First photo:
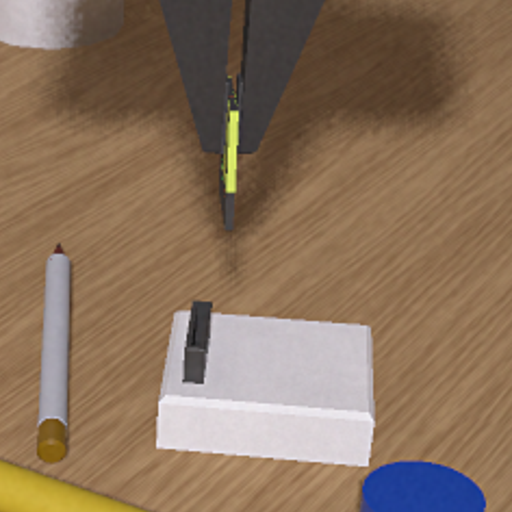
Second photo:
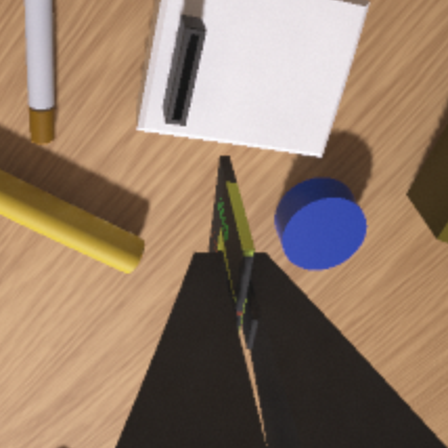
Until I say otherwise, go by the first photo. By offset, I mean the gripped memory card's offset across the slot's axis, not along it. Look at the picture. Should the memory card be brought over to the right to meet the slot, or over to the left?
left
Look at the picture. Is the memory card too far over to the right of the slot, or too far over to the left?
right
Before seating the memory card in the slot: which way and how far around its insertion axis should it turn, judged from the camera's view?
clockwise 7°
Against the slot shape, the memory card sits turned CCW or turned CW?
CCW
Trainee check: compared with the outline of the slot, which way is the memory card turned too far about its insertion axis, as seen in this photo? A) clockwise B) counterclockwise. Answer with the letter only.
B
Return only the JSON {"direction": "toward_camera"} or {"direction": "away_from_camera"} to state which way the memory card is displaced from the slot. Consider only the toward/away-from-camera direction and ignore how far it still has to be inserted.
{"direction": "toward_camera"}
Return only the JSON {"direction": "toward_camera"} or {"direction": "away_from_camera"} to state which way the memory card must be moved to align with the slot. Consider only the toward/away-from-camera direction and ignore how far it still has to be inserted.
{"direction": "away_from_camera"}
